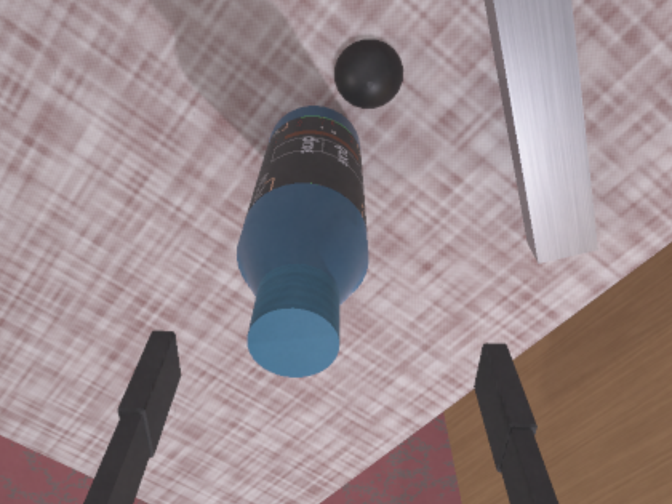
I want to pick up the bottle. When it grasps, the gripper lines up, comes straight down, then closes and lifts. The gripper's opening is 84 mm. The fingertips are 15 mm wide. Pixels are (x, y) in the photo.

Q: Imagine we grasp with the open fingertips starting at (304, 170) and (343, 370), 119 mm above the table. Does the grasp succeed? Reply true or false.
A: true
